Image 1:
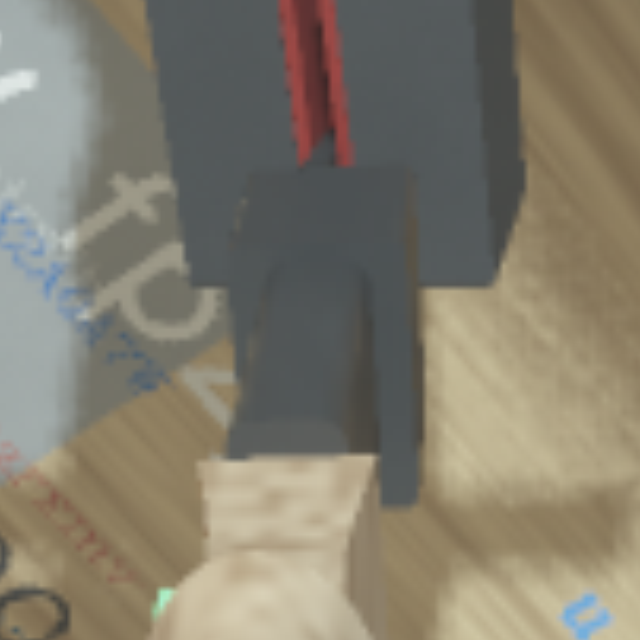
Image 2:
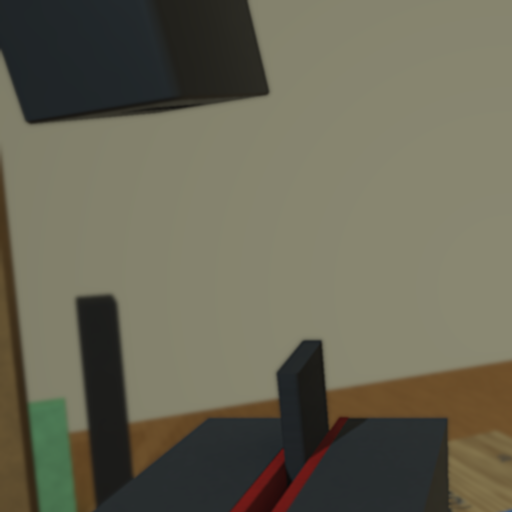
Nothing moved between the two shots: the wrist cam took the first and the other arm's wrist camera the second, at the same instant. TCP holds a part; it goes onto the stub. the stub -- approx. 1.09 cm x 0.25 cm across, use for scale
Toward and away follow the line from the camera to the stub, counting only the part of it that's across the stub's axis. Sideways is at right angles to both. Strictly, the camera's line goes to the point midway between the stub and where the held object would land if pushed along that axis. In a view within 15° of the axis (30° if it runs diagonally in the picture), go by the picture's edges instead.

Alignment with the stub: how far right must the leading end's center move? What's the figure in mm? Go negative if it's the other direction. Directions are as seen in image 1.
-9.4

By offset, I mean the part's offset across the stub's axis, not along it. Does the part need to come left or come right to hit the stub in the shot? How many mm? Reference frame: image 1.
Left, 9.4 mm

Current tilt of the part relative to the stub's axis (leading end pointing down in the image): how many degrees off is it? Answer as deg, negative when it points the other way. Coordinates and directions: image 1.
1.0

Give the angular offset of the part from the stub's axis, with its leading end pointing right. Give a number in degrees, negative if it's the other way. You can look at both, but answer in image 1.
-8.7

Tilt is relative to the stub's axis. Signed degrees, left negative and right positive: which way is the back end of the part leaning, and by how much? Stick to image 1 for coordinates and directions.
+8.7°

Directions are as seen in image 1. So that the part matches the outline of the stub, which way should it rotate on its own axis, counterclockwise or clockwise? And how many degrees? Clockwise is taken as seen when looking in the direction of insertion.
Counterclockwise, 1.3°

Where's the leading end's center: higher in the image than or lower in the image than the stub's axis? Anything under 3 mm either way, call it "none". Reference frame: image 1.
Higher

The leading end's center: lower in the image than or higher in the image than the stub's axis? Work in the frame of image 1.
Higher

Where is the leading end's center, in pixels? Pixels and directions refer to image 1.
(338, 295)

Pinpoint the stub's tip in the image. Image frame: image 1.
(304, 237)

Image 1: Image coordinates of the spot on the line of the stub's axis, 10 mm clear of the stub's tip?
(281, 273)

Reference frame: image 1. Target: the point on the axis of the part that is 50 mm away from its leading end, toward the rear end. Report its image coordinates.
(297, 540)

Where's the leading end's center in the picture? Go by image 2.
(165, 108)

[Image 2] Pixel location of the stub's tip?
(300, 355)

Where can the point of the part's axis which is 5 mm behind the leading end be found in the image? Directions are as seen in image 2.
(150, 55)

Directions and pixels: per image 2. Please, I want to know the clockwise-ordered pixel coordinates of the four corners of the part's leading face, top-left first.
(20, 125), (179, 99), (273, 94), (155, 113)

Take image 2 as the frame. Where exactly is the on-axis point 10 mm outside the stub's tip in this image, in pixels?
(293, 272)

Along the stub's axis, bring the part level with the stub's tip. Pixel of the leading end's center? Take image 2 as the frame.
(200, 370)

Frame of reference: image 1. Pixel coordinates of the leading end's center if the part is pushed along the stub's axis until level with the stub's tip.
(400, 191)
